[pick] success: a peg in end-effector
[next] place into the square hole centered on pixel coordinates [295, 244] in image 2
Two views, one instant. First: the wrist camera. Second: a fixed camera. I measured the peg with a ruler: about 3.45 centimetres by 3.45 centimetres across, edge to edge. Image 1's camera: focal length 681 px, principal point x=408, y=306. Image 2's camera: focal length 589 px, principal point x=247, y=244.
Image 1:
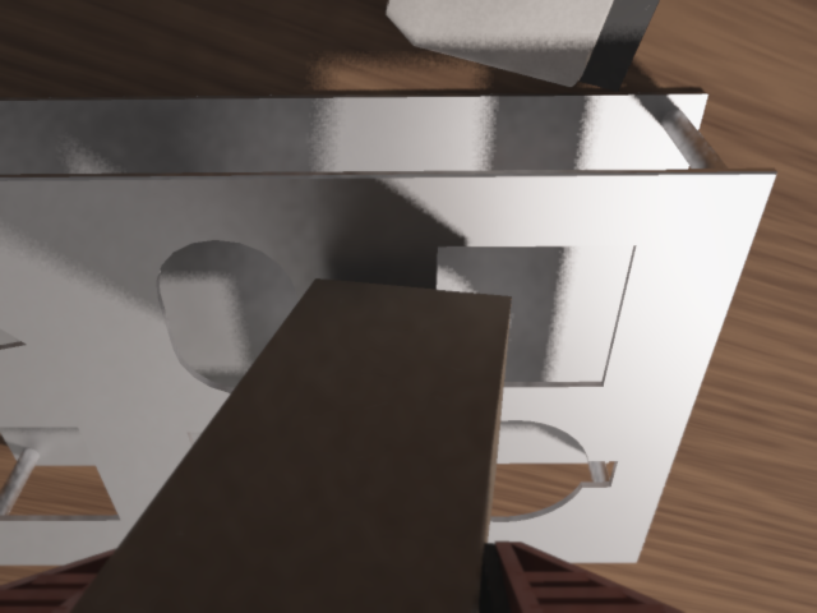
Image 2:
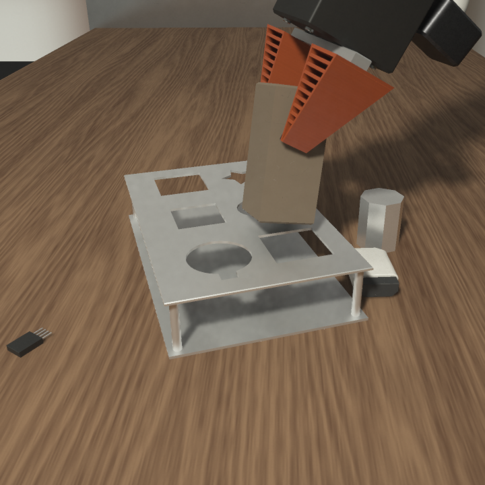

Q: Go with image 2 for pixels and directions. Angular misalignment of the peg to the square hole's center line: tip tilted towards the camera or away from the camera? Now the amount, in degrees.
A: Towards, 14°
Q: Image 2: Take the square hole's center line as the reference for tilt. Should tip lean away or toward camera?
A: away
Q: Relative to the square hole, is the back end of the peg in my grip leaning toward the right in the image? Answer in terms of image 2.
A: Yes
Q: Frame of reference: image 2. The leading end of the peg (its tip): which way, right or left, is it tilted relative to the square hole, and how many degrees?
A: Left, 6°
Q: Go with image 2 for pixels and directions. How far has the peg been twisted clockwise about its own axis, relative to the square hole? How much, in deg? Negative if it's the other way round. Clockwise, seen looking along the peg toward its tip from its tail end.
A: 0
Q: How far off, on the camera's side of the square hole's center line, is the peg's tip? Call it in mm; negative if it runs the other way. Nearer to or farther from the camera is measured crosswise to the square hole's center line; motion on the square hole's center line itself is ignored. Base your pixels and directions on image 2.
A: -19.4
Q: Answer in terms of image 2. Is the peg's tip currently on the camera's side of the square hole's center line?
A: No
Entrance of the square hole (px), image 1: x=527, y=322
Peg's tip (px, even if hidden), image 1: x=411, y=367
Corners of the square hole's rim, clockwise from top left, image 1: x=437, y=246, x=636, y=245, x=603, y=387, x=434, y=388
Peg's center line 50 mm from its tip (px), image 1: x=336, y=585
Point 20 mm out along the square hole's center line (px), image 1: x=543, y=398
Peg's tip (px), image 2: x=276, y=217
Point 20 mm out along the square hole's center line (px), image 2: x=296, y=213
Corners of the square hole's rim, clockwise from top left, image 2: x=257, y=235, x=311, y=227, x=334, y=253, x=276, y=263
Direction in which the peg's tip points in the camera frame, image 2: [-0.11, 0.96, 0.26]
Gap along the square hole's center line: 8.1 mm
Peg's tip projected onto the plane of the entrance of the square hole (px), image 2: x=276, y=229
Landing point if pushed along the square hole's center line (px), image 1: x=411, y=339
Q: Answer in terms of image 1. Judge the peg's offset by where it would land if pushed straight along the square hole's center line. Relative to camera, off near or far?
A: Far
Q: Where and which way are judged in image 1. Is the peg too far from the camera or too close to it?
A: Too far from the camera, by 1.2 mm.
